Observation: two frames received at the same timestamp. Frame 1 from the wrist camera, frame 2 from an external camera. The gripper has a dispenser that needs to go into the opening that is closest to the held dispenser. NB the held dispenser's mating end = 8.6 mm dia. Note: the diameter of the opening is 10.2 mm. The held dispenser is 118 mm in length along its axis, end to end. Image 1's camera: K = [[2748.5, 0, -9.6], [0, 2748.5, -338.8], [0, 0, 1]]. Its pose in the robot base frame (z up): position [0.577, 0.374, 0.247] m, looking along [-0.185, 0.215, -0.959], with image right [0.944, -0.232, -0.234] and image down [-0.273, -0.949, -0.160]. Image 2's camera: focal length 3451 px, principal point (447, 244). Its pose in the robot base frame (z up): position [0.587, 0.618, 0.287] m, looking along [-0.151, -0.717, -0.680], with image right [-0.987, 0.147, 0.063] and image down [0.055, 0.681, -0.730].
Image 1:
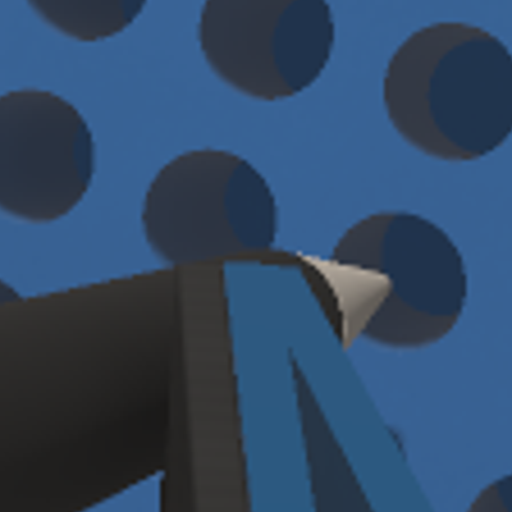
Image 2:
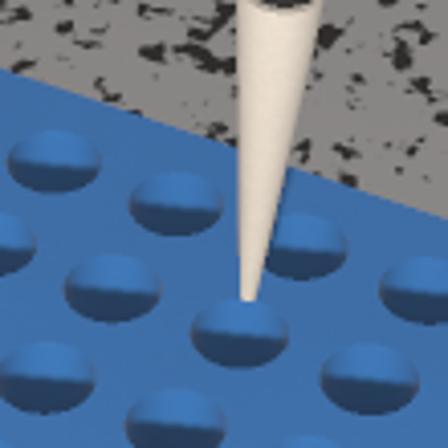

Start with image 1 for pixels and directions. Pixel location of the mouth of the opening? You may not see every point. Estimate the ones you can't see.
(396, 282)
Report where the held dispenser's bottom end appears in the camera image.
(378, 285)
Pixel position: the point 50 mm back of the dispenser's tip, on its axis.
(239, 336)
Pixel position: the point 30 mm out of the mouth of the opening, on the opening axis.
(352, 308)
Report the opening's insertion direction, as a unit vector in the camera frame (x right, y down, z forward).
[0.23, 0.16, 0.96]
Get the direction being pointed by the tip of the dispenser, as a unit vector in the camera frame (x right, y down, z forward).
[0.29, 0.16, 0.94]
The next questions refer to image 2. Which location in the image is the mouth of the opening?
(239, 333)
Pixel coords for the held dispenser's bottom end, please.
(248, 295)
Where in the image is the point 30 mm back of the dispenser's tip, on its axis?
(272, 71)
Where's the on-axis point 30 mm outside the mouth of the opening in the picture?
(246, 112)
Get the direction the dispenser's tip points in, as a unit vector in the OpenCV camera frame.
[-0.12, 0.72, 0.68]
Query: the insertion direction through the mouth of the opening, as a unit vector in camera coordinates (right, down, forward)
[-0.06, 0.73, 0.68]
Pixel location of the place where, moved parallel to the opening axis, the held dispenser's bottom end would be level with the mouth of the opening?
(246, 334)
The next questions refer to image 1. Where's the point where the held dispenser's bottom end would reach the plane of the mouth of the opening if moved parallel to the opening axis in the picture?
(386, 281)
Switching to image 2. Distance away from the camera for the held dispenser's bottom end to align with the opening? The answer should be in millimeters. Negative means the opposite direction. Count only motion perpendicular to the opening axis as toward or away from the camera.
+0.1
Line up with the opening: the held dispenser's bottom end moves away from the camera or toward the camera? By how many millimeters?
away, 0.1 mm
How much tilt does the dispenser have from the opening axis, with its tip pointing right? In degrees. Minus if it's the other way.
-3
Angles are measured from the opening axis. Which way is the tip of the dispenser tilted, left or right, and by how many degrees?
Left, 3 degrees
